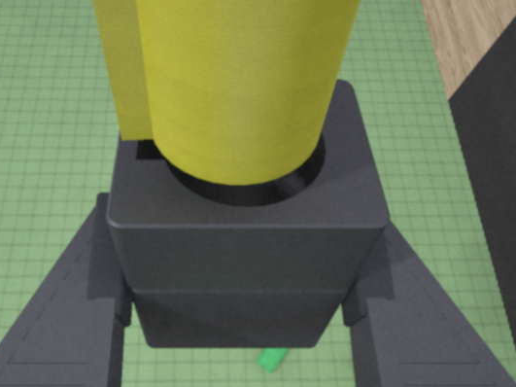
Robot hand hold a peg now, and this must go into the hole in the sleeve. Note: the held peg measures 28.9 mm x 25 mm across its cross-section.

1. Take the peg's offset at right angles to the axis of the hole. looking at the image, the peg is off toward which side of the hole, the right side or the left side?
the left side
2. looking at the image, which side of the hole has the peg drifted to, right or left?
left
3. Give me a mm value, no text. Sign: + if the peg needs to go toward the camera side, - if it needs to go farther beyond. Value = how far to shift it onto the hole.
-1.8
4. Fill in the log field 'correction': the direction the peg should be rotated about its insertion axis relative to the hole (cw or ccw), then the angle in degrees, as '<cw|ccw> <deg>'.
cw 4.5
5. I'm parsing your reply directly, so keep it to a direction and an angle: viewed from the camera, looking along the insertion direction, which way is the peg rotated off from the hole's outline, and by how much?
counterclockwise 4.5°
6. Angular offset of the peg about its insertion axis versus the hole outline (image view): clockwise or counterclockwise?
counterclockwise
